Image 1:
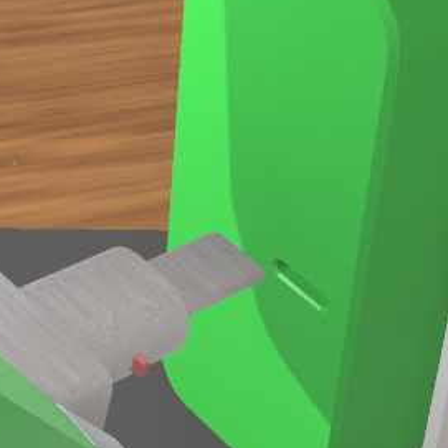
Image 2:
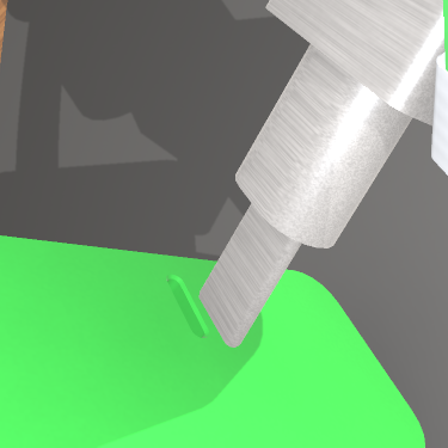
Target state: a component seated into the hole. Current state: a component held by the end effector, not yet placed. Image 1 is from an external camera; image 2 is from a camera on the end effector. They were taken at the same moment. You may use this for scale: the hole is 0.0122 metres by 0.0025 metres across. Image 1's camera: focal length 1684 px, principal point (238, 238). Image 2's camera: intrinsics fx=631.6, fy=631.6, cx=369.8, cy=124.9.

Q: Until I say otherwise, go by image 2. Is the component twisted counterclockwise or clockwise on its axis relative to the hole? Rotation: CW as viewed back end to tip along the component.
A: Clockwise
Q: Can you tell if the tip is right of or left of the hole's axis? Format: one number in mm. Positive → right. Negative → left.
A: 5.0
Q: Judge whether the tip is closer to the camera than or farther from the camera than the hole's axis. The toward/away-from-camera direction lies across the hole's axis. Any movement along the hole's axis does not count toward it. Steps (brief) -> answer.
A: Image 2: tip at (217, 319), hole at (187, 305)
Image 1: tip at (239, 255), hole at (299, 284)
Let g be the gap along the axis, d the offset away from image 2's camera, and s the offset to the right in image 2
s ≈ 5.0 mm
In image 2 it looks 1.1 mm out along the axis: 0.84 g + 0.54 d - 0.01 s = 1.1
In image 1 it looks -7.8 mm across the axis (down is positive): 0.98 d - 0.2 s = -7.8
Solving: g = 5.8 mm, d = -6.9 mm
Answer: Closer
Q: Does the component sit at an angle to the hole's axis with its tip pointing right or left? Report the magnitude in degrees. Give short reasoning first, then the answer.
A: Tip at (217, 319)
50 mm back along its center line: (394, 22)
If it were straight, that would be at (442, 57)
The difference has a component of 58.8 px left
At about 7.56 px/mm, that's 58.8 / 7.56 = 7.8 mm
Its back end leans asin(7.8 / 50) = 9° that way, so its tip points right
Answer: Right, 9°
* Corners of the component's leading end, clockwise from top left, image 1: (215, 229), (266, 270), (262, 281), (212, 240)
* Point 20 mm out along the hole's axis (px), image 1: (195, 330)
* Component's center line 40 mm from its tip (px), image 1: (39, 348)
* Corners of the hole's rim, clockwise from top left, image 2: (167, 276), (179, 277), (208, 335), (196, 335)
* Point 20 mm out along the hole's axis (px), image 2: (263, 213)
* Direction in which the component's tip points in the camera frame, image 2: [-0.51, 0.84, 0.17]
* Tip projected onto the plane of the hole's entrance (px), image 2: (194, 346)
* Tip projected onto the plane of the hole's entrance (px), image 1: (268, 243)
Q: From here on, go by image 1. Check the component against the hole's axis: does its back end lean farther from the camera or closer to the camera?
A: Closer
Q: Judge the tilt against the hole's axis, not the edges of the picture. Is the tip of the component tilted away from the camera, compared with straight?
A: Yes
